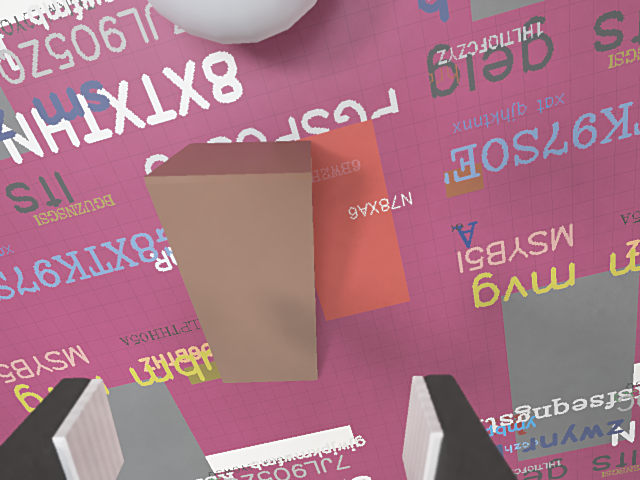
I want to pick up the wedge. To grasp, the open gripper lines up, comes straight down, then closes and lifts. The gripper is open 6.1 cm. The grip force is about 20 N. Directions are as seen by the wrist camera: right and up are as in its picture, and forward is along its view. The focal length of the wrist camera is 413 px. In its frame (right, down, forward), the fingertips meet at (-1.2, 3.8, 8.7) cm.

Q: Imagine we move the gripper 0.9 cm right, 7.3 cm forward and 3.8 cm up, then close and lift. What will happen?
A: A finger hits the wedge on the way in.

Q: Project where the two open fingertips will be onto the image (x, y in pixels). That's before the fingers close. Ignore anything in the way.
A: (233, 240) and (391, 240)

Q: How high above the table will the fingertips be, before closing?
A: 0.9 cm

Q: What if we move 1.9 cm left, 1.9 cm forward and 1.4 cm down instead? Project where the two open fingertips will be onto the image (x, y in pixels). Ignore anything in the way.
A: (75, 443) and (315, 440)

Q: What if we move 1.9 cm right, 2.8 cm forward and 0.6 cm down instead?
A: (234, 399) and (454, 396)

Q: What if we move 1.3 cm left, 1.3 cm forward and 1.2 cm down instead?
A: (86, 445) and (340, 442)

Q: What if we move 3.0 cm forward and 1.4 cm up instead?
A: (168, 324) and (384, 323)

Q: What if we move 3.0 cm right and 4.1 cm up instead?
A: (259, 225) and (548, 225)

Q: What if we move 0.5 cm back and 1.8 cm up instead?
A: (102, 338) and (411, 336)
